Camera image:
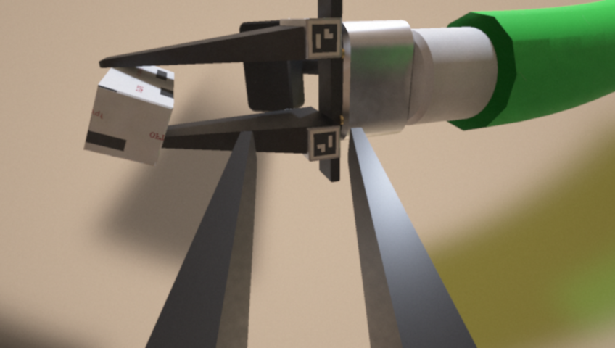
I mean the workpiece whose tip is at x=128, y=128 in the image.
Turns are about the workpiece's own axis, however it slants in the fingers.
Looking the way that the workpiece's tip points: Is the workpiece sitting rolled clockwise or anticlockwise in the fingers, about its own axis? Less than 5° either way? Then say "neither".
anticlockwise

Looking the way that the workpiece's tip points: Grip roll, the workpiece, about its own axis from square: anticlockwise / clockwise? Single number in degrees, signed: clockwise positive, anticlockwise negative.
-24

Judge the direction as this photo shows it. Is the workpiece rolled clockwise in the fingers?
yes

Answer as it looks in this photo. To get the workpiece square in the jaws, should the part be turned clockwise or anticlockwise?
anticlockwise
